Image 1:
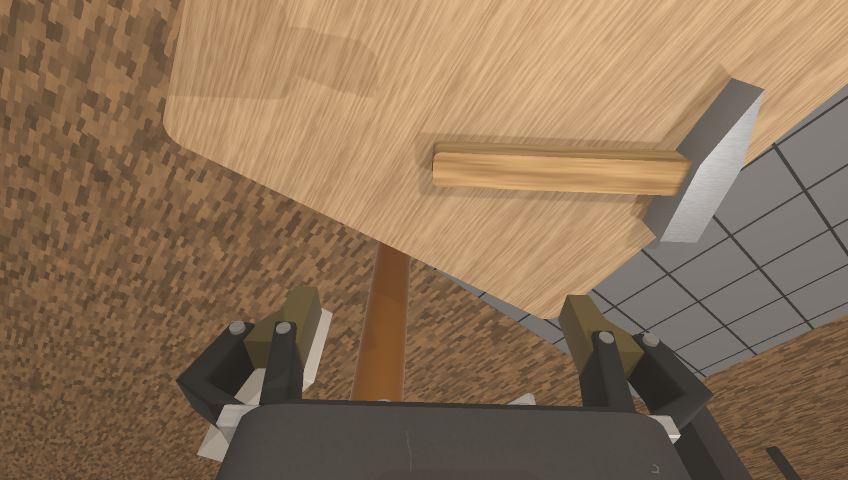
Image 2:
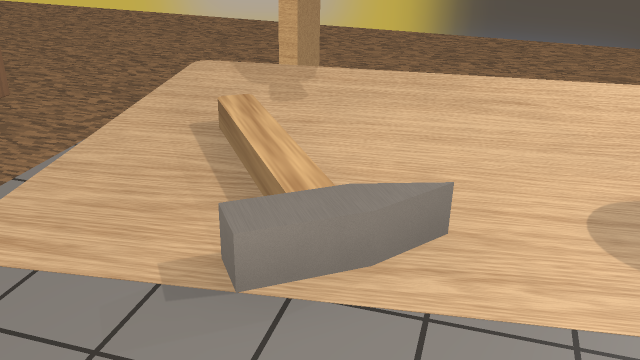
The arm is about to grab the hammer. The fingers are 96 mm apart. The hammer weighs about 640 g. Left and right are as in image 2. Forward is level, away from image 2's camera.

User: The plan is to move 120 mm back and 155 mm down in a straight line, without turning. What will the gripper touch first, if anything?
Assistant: The hammer
